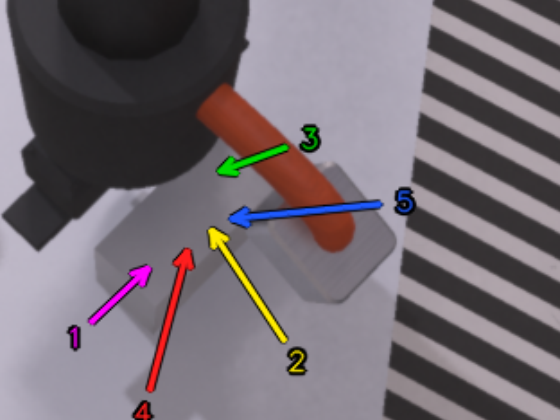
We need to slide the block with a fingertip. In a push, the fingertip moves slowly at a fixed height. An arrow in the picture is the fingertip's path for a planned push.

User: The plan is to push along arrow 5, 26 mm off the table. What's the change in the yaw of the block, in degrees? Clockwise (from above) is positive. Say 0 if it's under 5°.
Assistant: -19
